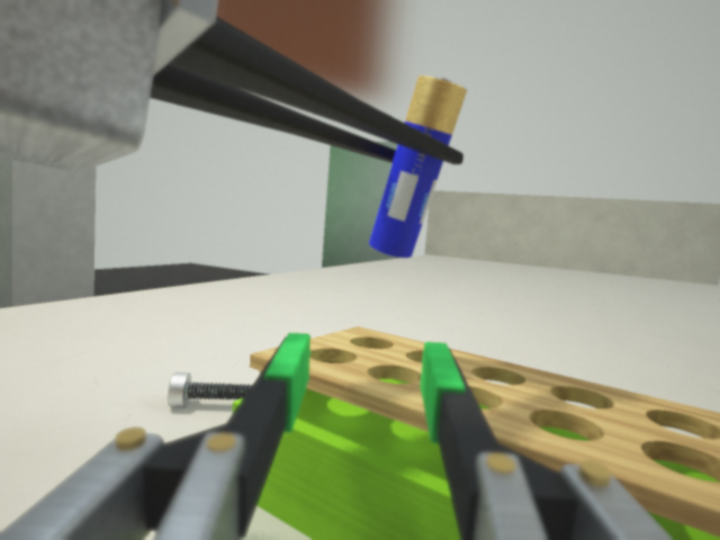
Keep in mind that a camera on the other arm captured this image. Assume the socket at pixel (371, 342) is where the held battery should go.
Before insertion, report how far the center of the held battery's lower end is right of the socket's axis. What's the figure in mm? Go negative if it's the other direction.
+4.5
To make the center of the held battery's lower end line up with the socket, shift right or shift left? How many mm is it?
left, 4.5 mm
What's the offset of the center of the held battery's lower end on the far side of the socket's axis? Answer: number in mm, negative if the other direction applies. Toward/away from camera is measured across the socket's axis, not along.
-15.3
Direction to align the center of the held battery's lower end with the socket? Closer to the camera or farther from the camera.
farther
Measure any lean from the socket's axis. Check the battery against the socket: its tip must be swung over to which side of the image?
Right
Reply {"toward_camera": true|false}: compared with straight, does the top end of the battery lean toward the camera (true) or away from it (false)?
{"toward_camera": true}
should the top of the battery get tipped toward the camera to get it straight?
no
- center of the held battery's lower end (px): (390, 249)
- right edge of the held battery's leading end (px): (411, 256)
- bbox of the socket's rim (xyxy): [349, 336, 393, 349]
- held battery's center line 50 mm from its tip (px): (429, 124)
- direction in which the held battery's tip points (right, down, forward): [-0.27, 0.91, 0.32]
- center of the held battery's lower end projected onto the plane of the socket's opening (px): (381, 353)
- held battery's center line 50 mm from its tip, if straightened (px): (401, 123)
